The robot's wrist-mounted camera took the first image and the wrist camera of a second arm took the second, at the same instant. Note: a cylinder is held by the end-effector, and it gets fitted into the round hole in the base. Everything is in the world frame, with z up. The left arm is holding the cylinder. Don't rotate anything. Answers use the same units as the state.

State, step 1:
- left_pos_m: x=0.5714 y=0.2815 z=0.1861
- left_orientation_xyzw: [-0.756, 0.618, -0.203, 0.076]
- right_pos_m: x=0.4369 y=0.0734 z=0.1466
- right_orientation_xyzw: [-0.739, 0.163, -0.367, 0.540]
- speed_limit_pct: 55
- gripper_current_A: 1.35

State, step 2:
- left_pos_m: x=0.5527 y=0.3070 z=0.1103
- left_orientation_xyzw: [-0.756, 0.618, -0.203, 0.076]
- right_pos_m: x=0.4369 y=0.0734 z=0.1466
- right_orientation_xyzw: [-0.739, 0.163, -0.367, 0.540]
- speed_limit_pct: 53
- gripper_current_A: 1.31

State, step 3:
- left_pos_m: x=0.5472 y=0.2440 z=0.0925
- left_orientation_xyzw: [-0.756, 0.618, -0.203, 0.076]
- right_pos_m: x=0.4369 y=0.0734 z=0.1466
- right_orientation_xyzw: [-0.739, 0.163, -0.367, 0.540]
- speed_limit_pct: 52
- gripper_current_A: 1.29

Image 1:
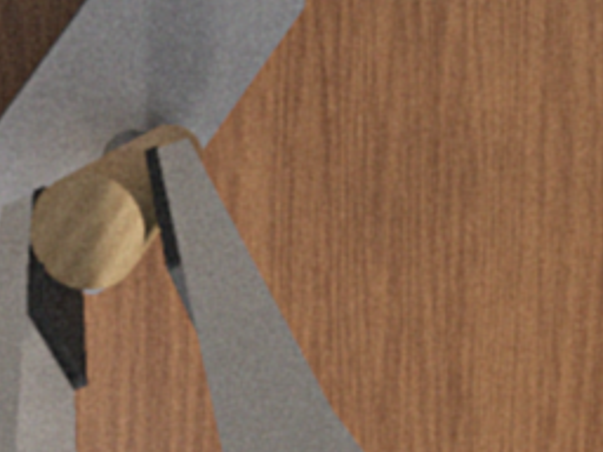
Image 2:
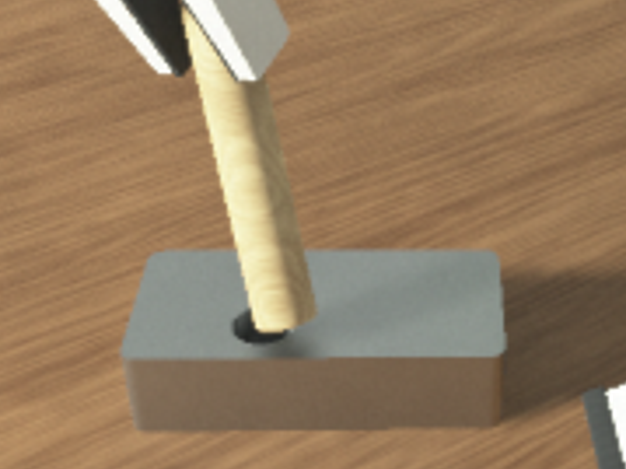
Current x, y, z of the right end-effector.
x=0.4369 y=0.0734 z=0.1466
